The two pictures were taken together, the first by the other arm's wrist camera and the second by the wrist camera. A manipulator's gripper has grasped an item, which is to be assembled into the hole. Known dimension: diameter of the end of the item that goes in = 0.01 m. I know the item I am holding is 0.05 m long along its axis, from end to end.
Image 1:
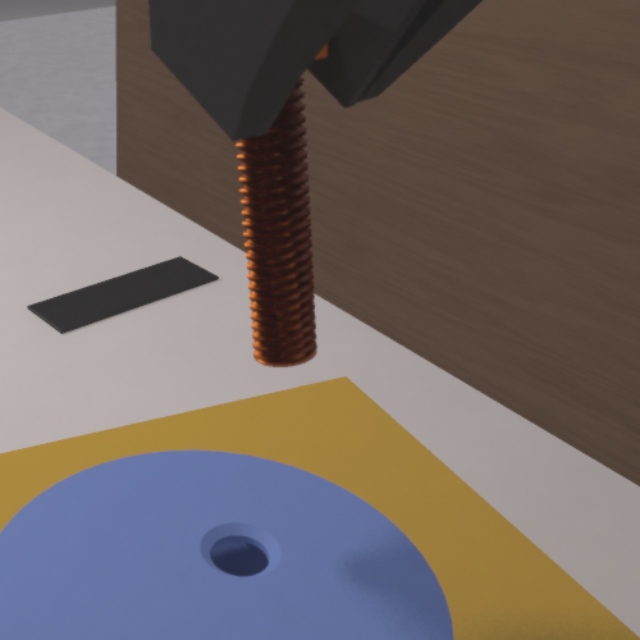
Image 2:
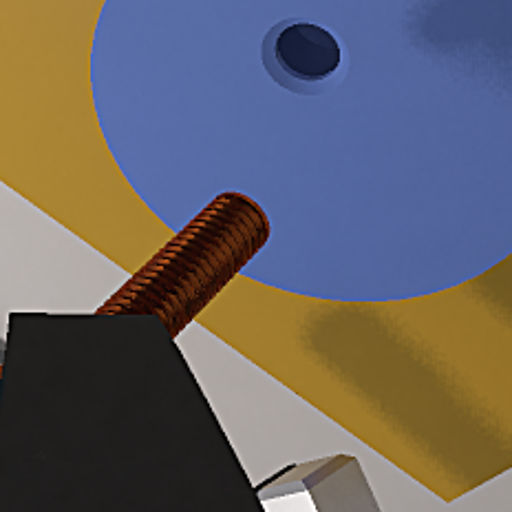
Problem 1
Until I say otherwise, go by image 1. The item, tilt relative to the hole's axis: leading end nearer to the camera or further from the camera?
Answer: Nearer

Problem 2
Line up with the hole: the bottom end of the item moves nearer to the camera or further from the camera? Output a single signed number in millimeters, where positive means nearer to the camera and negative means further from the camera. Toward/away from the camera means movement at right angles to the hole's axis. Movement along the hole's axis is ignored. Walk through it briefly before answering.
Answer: Image 1: leading end at [285, 355], hole at [240, 549]
Image 2: leading end at [241, 219], hole at [304, 57]
Let g be the gap along the axis, d the offset away from image 1's camera, and s the offset to the right in image 1
s ≈ 3.6 mm
In image 1 it looks 31.0 mm out along the axis: 0.73 g + 0.68 d - 0.01 s = 31.0
In image 2 it looks 24.2 mm out along the axis: 0.57 g - 0.53 d - 0.63 s = 24.2
Solving: g = 44.5 mm, d = -2.1 mm
Answer: -2.1
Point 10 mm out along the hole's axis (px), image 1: [244, 509]
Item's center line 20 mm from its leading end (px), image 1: [277, 230]
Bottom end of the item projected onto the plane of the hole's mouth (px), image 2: [329, 63]
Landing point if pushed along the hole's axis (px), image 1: [258, 560]
